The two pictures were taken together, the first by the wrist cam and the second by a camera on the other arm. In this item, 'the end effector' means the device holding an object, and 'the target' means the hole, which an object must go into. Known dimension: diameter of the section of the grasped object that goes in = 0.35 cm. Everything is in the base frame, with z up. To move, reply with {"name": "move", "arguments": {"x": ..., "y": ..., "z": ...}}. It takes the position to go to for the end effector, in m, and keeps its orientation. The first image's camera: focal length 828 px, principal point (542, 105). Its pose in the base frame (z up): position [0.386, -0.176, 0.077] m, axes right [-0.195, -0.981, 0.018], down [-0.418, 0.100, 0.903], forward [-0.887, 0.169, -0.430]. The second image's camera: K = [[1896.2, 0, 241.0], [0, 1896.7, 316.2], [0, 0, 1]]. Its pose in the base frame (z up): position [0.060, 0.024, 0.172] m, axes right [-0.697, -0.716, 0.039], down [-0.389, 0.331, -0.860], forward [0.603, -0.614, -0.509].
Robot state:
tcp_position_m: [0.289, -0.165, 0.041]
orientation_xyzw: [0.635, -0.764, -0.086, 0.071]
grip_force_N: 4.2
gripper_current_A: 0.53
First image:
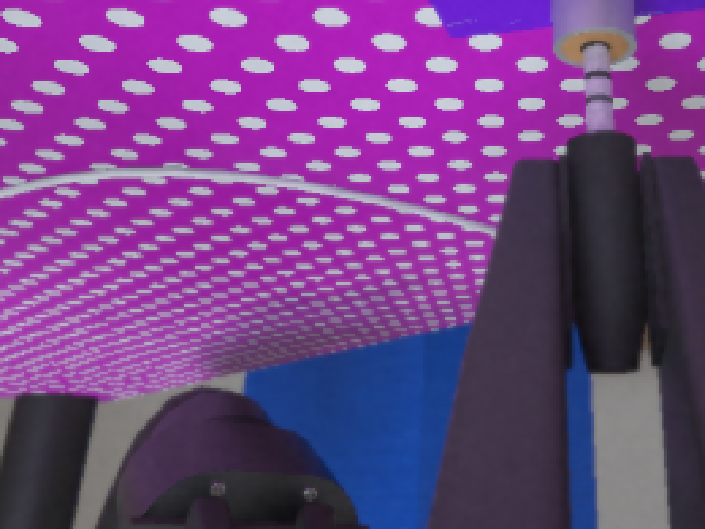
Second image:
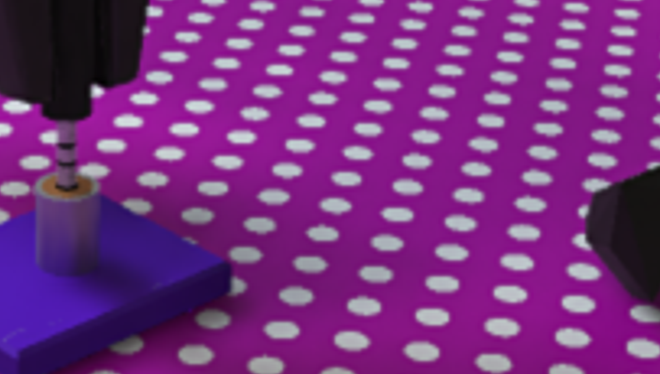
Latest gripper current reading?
0.53 A
